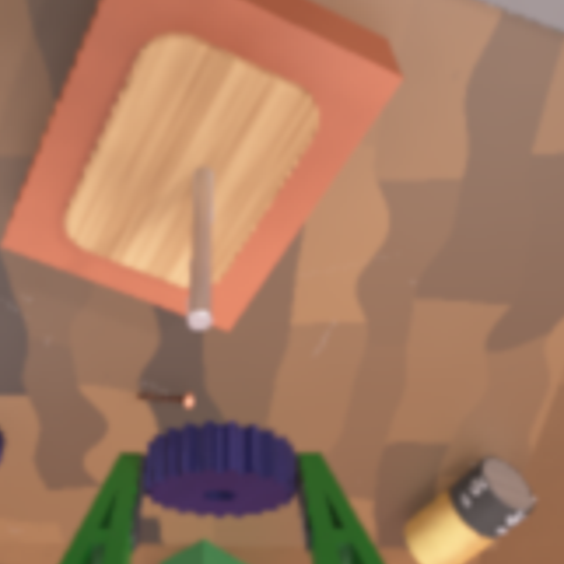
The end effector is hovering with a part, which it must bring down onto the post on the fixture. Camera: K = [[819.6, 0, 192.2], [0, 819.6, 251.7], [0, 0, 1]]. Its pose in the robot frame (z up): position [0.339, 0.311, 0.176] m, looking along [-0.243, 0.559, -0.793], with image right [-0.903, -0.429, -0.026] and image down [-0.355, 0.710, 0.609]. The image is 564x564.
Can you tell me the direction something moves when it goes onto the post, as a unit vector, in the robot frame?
[0.00, 0.00, -1.00]

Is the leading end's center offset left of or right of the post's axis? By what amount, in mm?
4.6 mm right

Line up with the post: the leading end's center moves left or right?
Left

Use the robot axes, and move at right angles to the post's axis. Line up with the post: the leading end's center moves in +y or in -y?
-y

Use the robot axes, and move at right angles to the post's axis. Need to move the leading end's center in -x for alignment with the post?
No

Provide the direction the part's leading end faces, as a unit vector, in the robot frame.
[0.13, -0.28, -0.95]

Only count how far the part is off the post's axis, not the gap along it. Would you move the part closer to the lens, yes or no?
Yes

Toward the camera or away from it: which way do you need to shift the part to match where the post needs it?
Toward

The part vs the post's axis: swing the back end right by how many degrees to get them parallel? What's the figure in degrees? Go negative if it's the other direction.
+0.1

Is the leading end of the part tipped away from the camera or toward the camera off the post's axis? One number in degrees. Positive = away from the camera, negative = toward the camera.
-18.0

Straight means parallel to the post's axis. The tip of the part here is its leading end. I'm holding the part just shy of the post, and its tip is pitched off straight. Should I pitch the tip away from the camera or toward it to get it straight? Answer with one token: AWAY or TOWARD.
AWAY
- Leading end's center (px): (220, 449)
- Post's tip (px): (199, 322)
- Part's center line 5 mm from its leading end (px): (220, 474)
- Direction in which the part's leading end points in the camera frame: [0.02, -0.82, 0.57]
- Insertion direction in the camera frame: [0.03, -0.61, 0.79]
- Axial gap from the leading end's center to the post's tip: 27.5 mm
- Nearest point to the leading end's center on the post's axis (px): (196, 421)
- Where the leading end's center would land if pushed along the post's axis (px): (220, 349)
